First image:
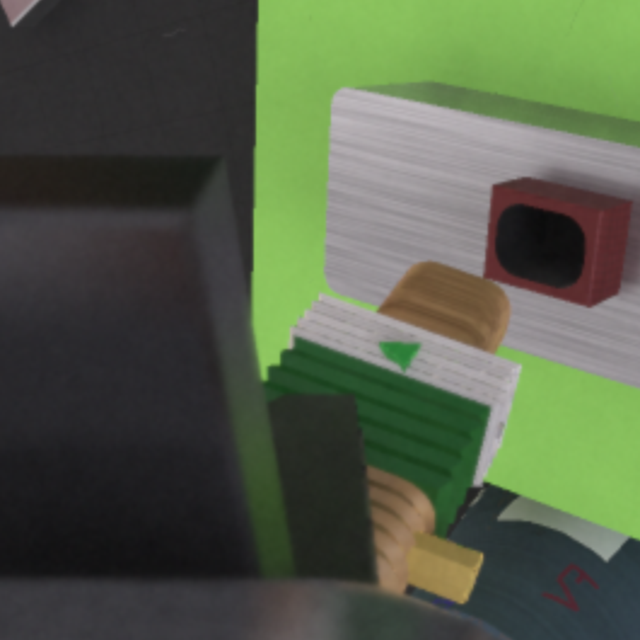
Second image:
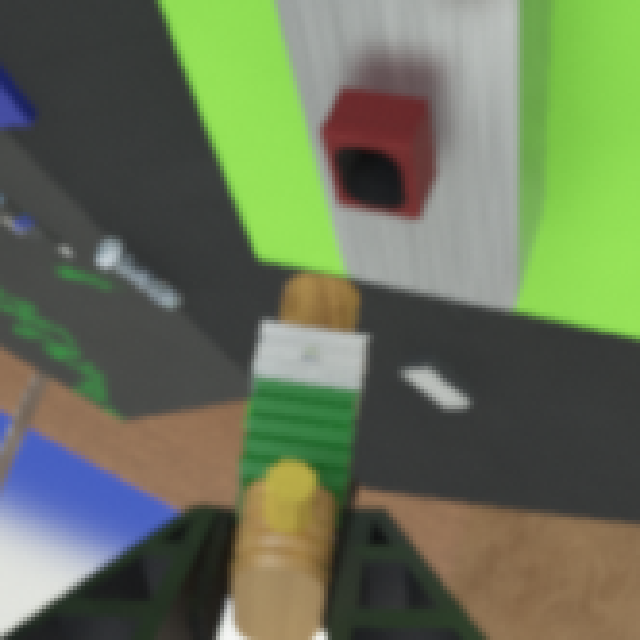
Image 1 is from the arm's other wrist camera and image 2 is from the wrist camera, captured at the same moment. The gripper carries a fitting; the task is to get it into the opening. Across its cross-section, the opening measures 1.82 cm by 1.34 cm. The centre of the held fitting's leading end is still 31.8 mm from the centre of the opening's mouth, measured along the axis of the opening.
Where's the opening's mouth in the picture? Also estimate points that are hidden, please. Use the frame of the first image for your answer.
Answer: (539, 246)
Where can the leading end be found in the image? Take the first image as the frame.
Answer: (457, 302)
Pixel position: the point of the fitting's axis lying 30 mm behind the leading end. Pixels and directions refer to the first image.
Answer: (378, 421)
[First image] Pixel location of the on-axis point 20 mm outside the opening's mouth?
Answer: (477, 267)
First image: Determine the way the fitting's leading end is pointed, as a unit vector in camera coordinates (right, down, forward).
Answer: [0.27, -0.54, 0.80]
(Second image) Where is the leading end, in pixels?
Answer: (320, 309)
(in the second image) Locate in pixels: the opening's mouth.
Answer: (370, 179)
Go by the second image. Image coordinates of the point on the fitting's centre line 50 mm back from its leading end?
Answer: (282, 571)
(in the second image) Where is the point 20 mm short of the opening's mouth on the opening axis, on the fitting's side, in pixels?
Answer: (335, 264)
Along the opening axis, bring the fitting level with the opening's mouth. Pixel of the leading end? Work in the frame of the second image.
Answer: (378, 166)
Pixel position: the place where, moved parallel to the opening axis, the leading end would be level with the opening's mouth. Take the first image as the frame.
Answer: (559, 262)
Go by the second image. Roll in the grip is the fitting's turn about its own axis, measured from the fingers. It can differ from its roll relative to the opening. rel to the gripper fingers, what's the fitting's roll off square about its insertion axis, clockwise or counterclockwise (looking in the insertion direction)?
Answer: clockwise
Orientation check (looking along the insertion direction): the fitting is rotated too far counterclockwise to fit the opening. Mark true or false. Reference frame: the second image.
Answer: False
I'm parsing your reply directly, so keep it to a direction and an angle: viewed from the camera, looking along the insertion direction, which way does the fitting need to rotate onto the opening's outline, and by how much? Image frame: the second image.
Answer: counterclockwise 12.3°
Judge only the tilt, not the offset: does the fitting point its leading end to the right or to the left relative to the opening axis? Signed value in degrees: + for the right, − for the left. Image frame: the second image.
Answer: -8.8
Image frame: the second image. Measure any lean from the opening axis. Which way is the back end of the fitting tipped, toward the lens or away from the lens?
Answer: Toward the lens
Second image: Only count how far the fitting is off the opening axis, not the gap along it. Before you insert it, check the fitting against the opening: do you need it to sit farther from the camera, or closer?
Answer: Farther
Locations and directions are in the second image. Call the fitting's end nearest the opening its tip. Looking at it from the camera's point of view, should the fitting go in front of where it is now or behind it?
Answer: behind
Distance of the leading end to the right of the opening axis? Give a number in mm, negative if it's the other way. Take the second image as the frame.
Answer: +0.4
